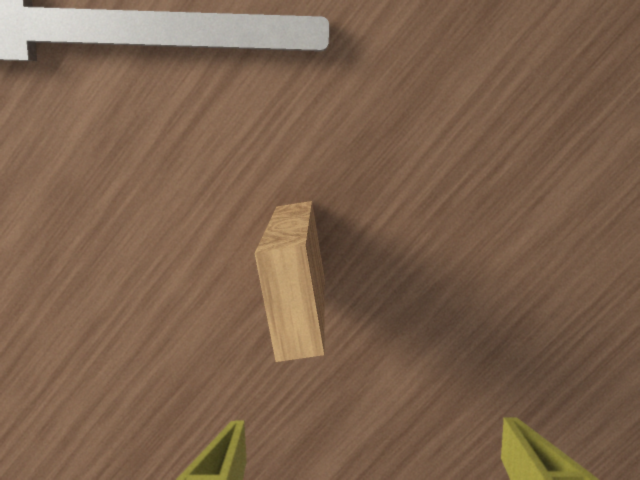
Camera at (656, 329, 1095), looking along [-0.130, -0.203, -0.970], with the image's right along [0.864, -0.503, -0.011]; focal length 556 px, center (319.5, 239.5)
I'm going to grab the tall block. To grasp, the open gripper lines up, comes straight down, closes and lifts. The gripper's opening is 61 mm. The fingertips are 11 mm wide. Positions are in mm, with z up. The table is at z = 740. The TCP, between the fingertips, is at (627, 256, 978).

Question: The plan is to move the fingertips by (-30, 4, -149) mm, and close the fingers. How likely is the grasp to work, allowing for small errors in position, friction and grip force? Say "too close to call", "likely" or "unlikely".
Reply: likely
